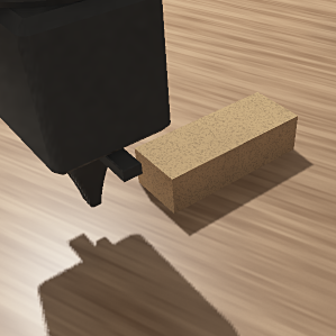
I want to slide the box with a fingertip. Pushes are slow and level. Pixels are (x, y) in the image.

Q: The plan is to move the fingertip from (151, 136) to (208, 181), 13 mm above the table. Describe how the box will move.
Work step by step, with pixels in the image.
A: In the image, it goes mostly right.
The center of mass is at (219, 148).
The push's line passes below the center of mass.
Pushing right, below the center of mass, turns it counterclockwise.
Answer: It slides, and turns counterclockwise by about 45° (seen from above).
